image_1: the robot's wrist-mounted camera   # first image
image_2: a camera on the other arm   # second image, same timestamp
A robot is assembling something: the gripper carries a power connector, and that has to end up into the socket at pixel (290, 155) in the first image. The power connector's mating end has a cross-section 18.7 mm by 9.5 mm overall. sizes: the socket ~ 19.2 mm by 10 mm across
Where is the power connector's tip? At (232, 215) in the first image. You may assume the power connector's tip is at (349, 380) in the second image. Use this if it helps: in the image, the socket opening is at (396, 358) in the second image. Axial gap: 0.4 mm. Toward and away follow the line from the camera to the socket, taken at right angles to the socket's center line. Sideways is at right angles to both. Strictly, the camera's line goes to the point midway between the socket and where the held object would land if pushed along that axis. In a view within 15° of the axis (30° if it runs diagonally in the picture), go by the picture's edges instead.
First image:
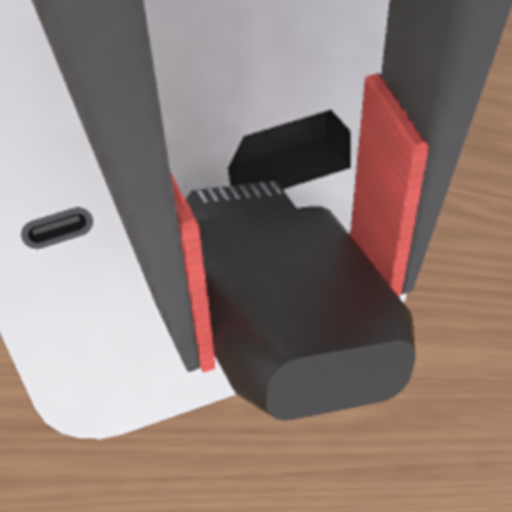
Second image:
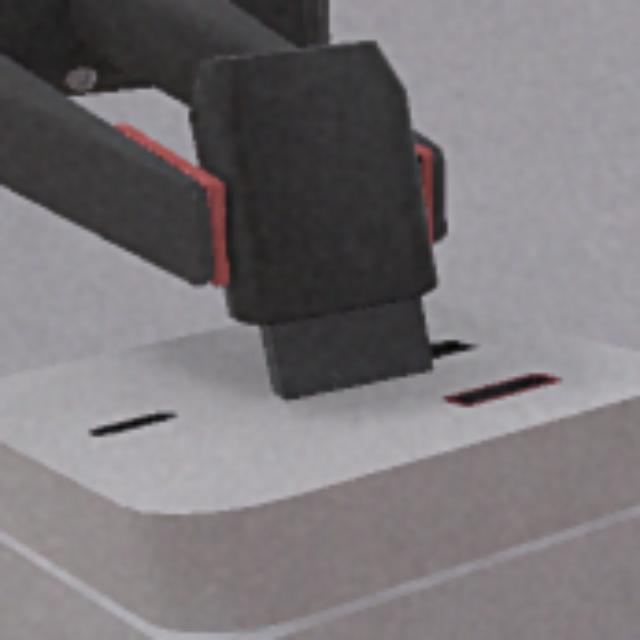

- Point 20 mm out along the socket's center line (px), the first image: (346, 233)
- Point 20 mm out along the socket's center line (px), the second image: (372, 204)
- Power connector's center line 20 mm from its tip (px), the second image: (320, 219)
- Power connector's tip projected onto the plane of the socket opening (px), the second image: (350, 383)
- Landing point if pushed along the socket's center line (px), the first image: (231, 213)

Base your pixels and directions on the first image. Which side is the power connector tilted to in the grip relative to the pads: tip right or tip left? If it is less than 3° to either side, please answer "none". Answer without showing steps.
none

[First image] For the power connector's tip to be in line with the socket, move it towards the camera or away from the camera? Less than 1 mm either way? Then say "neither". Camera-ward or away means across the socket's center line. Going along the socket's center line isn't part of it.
Towards

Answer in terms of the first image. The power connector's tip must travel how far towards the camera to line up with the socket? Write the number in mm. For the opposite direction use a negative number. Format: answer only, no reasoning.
1.6

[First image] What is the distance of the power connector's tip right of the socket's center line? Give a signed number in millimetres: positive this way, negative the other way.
-11.6

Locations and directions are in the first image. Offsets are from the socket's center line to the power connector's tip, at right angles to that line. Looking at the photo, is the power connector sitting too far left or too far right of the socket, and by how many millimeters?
Too far left, 11.6 mm

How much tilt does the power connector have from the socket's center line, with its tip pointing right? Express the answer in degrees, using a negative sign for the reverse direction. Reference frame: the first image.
-1

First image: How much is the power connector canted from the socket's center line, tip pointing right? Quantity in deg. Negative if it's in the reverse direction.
-1

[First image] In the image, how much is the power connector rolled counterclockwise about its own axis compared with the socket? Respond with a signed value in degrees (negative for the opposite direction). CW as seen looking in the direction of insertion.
-11

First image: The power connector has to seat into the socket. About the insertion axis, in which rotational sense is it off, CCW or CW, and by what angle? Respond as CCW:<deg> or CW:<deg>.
CW:11

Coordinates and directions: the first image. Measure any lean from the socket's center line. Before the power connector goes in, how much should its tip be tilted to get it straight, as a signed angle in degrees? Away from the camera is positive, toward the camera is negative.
-2°

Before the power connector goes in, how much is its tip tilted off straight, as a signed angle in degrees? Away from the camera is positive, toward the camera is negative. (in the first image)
+2°

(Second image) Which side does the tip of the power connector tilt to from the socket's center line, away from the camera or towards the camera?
Towards

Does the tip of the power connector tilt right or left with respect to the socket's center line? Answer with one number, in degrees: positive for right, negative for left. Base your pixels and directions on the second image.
1

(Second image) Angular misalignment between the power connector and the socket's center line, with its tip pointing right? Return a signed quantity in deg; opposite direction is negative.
1
